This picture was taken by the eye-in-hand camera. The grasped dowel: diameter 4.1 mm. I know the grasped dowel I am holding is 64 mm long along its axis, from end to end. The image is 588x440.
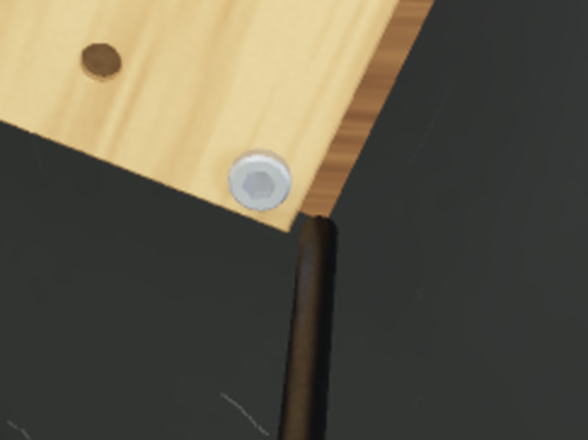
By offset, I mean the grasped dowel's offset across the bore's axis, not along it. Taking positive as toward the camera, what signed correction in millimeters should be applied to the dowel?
+14.5 mm

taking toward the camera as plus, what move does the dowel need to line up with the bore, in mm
+14.5 mm

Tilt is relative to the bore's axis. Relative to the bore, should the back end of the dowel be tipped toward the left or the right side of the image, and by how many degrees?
Toward the right side, 1.8 degrees

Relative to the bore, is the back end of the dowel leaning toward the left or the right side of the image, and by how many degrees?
Toward the left side, 1.8 degrees

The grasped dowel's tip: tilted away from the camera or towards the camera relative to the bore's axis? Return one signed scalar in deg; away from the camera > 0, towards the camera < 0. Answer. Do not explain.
1.6

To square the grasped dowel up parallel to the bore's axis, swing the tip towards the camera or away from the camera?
towards

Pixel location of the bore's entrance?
[100, 63]

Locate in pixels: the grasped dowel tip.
[319, 229]

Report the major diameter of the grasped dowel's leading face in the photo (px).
27

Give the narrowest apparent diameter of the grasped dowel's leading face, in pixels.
24

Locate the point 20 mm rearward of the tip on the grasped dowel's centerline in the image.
[310, 330]

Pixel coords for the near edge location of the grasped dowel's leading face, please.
[322, 217]

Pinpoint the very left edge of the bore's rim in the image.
[79, 59]

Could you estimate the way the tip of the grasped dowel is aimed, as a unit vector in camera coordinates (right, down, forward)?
[0.15, -0.32, 0.93]

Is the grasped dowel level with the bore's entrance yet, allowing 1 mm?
yes

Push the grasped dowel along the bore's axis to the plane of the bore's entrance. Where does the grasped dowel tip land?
[319, 228]
